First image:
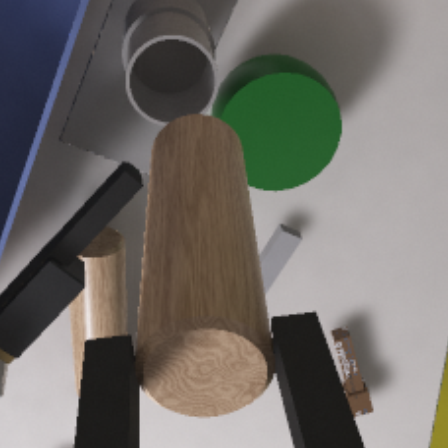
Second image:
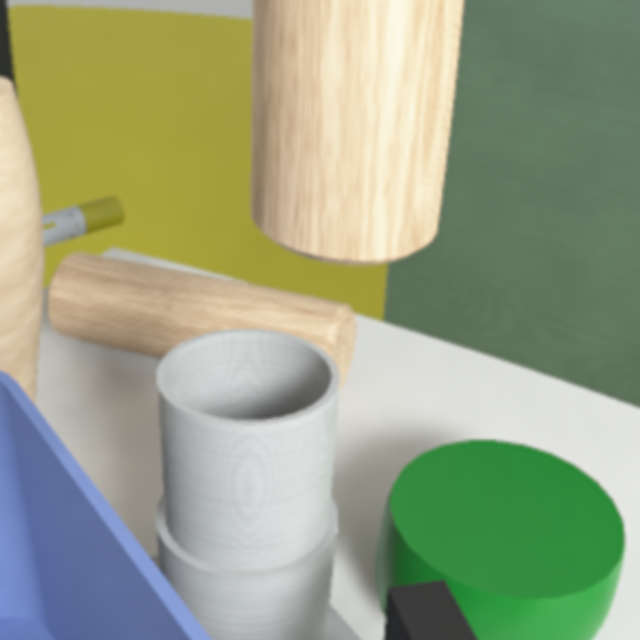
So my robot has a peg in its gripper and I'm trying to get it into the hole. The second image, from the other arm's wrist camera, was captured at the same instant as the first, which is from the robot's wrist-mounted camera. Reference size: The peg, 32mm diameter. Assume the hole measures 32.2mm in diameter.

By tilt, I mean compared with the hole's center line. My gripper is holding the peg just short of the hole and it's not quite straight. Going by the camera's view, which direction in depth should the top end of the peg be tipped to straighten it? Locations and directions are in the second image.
Away from the camera

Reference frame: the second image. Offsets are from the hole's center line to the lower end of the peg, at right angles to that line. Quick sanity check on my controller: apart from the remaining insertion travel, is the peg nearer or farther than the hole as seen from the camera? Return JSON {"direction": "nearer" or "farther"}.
{"direction": "nearer"}

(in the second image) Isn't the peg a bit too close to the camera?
Yes

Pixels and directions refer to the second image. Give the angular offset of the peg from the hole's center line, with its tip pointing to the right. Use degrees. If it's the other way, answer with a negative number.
-2

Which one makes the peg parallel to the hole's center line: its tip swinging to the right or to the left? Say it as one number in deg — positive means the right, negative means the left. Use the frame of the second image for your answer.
2

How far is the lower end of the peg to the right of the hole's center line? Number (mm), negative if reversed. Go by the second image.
16.6

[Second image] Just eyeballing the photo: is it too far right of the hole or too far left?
It's too far right.

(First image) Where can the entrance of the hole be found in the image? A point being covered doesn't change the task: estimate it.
(172,82)

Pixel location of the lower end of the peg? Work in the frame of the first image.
(197,154)

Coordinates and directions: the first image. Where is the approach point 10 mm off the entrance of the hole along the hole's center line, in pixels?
(173,91)

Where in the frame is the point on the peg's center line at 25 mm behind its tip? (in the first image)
(198,190)

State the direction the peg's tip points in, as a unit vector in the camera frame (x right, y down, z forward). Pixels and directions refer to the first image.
[-0.03, -0.59, 0.81]

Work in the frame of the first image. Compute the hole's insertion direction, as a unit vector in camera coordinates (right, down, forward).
[-0.08, -0.54, 0.84]

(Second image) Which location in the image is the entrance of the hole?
(247,373)

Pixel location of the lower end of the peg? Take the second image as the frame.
(343,224)

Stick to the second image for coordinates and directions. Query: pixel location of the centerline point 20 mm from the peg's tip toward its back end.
(350,117)

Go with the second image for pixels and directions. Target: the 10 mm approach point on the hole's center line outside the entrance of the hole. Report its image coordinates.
(248,327)

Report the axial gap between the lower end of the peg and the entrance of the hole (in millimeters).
32.3

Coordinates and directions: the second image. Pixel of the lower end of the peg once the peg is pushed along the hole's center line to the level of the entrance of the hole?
(334,382)

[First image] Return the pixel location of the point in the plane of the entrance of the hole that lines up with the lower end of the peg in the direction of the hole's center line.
(191,120)
